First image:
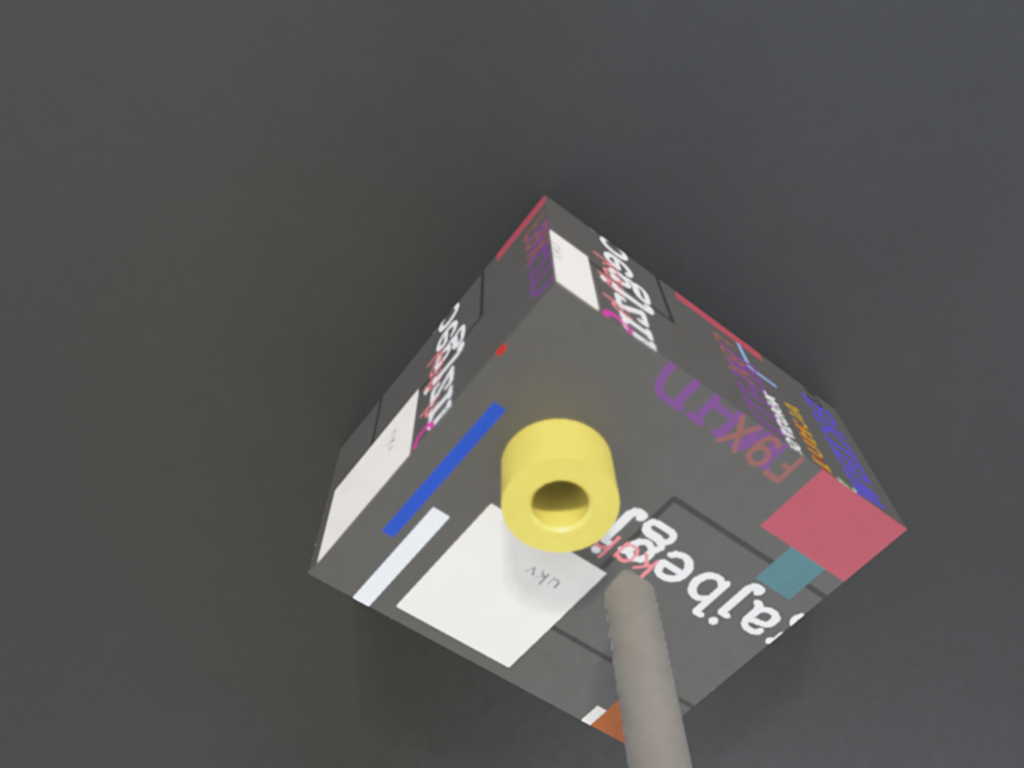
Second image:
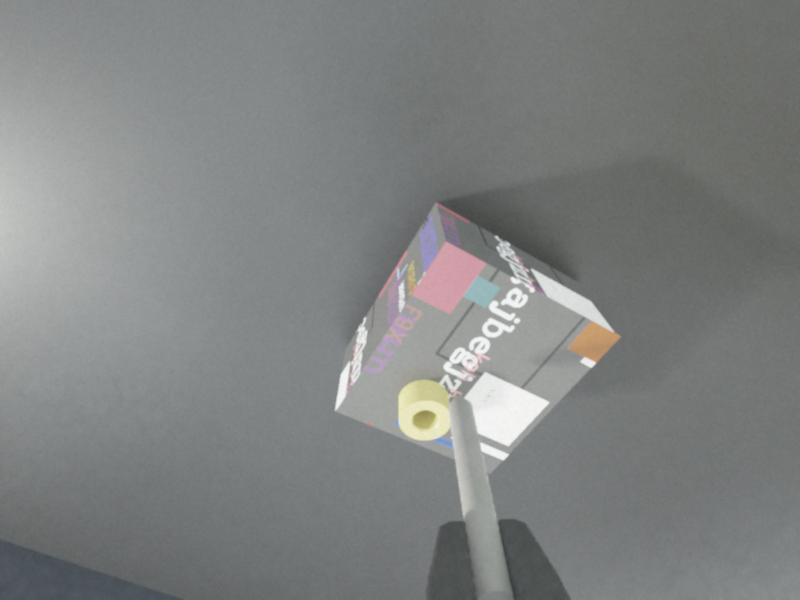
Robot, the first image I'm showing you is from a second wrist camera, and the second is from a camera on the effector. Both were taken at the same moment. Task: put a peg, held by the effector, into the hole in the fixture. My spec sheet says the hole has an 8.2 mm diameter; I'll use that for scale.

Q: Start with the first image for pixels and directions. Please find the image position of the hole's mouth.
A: [560, 506]
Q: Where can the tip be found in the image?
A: [626, 575]
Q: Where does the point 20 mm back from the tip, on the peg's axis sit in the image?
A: [645, 683]
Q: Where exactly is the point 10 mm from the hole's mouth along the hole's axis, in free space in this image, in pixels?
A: [564, 553]
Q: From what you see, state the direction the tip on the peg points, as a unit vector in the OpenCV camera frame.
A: [-0.01, -0.49, 0.87]
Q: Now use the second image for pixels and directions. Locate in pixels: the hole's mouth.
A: [425, 420]
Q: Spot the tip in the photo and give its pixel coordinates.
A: [458, 398]
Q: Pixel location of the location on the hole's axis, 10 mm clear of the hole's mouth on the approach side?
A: [427, 445]
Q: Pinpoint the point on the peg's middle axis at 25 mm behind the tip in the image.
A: [470, 465]
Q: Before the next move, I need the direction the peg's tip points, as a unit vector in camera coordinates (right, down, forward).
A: [-0.01, -0.49, 0.87]
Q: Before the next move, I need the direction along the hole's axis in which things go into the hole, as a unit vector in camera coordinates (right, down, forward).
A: [-0.01, -0.49, 0.87]
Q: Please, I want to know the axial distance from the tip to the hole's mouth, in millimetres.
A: 2.0 mm
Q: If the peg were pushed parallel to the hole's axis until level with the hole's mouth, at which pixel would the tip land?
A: [457, 393]
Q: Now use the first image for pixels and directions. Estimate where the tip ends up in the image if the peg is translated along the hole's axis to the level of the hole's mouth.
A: [624, 566]
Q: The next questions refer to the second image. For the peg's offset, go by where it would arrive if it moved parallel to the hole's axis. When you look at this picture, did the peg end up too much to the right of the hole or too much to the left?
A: right
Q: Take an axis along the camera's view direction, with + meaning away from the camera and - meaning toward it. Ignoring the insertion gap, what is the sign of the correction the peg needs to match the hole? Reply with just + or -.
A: +
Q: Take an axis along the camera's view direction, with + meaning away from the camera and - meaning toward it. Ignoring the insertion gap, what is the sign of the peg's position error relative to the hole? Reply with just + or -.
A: -
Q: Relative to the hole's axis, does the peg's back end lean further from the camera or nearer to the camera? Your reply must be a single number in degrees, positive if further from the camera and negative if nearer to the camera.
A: 0
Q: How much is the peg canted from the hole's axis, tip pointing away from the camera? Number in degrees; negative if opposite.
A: 0
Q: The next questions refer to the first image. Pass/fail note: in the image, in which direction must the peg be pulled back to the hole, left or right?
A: Left
